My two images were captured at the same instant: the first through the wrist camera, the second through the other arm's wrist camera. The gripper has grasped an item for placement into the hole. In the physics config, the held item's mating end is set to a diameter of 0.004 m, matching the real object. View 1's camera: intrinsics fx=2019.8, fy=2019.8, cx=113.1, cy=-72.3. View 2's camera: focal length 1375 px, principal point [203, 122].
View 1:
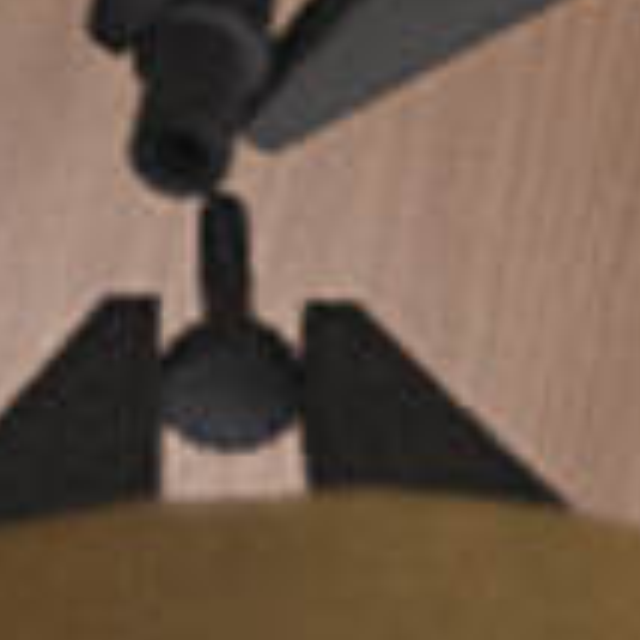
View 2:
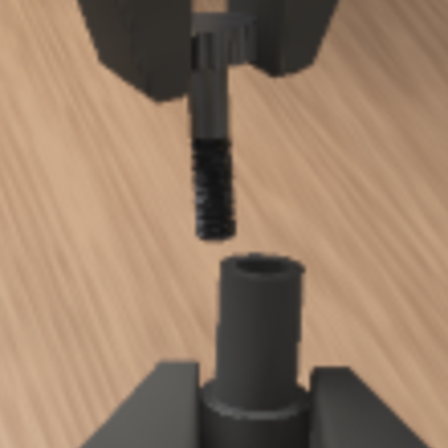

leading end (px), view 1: [223, 211]
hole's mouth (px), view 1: [180, 156]
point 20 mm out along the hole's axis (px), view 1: [145, 329]
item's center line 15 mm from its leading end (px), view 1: [228, 344]
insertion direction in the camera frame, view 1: [0.14, -0.48, 0.86]
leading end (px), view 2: [216, 235]
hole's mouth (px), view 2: [262, 266]
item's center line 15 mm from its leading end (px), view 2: [207, 82]
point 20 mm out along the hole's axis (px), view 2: [273, 59]
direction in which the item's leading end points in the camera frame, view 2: [0.06, 0.96, 0.27]
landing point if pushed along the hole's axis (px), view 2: [215, 263]
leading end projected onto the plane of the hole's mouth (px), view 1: [226, 188]
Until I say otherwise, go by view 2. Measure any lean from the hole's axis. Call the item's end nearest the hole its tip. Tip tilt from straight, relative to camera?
4° away from the camera.
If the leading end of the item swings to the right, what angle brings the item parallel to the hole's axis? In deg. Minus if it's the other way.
-6
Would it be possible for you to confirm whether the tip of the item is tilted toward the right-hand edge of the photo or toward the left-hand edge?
It is tilted toward the right-hand edge.
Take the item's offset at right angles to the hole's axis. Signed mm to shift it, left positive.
-5 mm
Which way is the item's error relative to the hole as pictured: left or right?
Left
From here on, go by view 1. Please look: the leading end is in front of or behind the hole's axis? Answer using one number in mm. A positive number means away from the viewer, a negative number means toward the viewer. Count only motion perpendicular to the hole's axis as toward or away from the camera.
2
